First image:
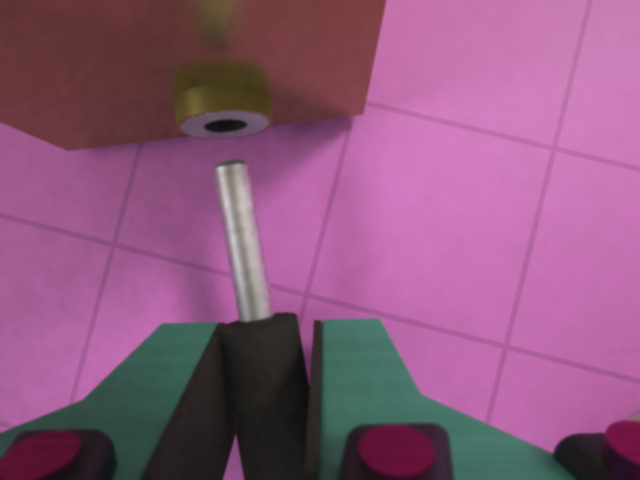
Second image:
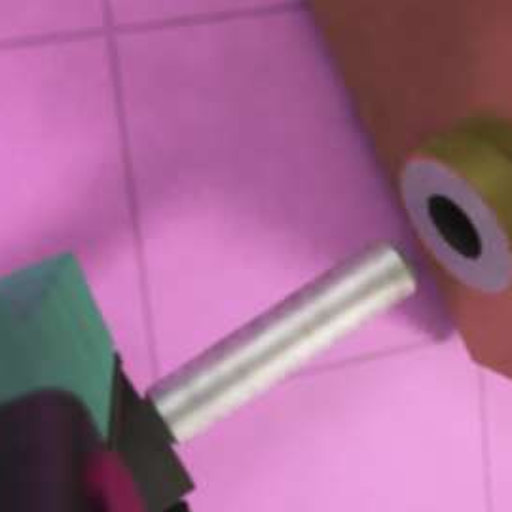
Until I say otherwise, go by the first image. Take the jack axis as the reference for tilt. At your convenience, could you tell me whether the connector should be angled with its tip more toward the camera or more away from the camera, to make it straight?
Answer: Away

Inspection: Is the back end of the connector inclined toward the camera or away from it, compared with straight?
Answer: The back end is inclined 5° away from the camera.

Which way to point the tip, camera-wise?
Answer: Away from the camera.

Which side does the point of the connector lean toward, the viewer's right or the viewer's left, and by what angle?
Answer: The viewer's left, 4°

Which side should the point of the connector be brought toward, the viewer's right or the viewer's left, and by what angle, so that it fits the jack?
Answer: The viewer's right, 4°

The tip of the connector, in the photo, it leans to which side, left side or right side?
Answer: left
